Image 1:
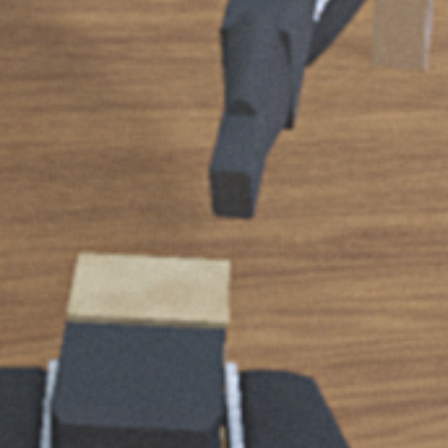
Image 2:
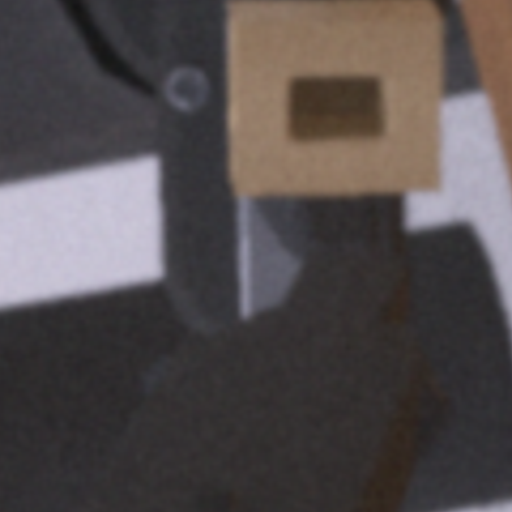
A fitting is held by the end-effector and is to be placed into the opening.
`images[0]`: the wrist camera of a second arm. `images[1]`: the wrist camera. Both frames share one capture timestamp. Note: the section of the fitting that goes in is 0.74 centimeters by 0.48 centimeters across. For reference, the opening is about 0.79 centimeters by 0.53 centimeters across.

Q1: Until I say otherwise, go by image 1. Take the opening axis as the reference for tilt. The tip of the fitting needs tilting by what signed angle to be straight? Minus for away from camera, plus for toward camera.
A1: +15.7°
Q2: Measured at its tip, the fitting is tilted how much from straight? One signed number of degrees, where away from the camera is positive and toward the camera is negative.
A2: +15.7°
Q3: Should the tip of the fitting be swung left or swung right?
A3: It should be swung right.
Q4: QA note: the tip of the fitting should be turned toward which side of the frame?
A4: Right
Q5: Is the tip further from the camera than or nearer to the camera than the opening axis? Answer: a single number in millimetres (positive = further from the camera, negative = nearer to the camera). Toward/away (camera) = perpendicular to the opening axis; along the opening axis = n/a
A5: -0.6
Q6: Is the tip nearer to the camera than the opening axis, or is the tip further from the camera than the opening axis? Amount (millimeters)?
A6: nearer, 0.6 mm
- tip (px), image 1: (231, 195)
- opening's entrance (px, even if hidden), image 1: (153, 333)
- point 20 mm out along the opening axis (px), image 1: (165, 225)
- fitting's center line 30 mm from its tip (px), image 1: (269, 25)
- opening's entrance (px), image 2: (337, 107)
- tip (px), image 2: (358, 283)
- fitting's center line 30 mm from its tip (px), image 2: (260, 482)
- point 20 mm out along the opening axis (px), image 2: (355, 166)
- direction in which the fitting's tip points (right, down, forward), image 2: [0.24, -0.27, 0.93]
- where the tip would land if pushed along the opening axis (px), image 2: (335, 191)
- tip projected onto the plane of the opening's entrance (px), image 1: (224, 334)
